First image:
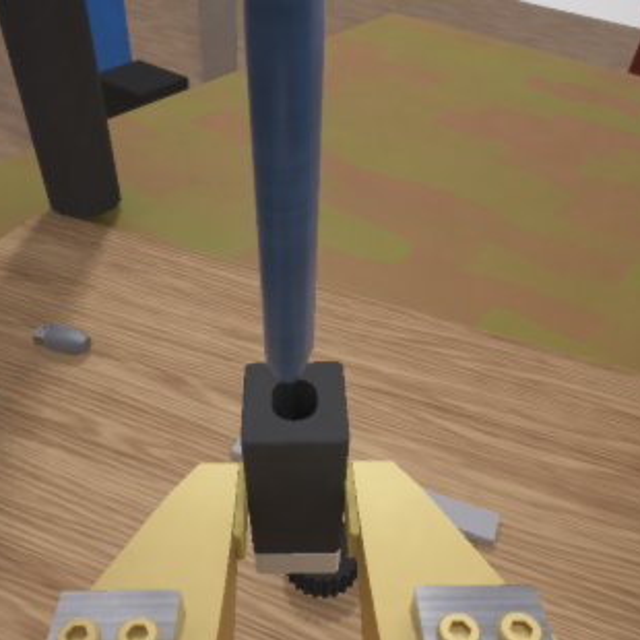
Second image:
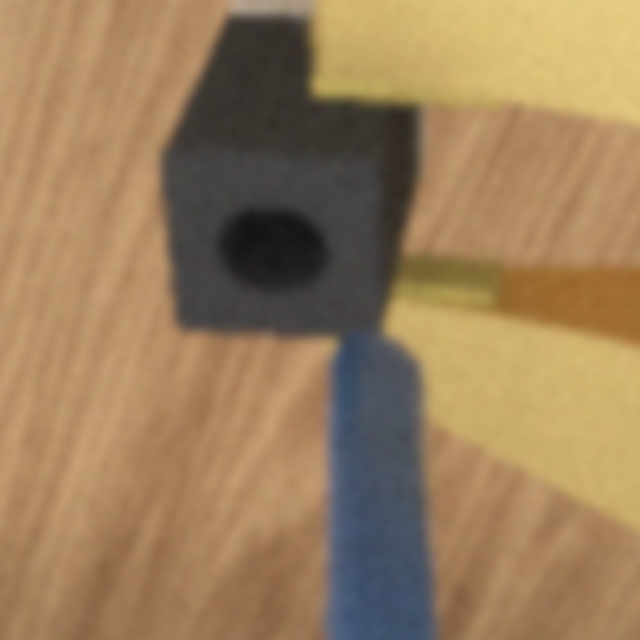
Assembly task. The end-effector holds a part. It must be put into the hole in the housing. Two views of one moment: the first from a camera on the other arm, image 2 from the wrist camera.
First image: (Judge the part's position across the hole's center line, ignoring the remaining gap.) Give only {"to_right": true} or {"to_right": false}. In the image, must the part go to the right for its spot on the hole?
{"to_right": true}

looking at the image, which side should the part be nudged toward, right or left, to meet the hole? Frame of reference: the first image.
right

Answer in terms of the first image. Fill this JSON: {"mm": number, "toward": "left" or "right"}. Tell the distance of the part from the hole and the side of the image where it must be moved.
{"mm": 0.7, "toward": "right"}

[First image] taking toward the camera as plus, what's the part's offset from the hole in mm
+12.8 mm

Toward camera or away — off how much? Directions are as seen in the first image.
12.8 mm toward the camera.

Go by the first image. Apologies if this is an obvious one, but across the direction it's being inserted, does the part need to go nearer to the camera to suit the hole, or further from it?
further

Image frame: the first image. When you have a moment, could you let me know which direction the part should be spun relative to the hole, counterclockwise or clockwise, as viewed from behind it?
Counterclockwise

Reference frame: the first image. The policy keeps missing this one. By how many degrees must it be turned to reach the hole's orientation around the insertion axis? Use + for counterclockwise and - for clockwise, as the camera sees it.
19°

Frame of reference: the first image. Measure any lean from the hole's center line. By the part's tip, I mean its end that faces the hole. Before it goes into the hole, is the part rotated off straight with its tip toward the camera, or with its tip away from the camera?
It's rotated with its tip away from the camera.

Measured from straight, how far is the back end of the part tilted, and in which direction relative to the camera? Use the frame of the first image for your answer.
8°, toward the camera
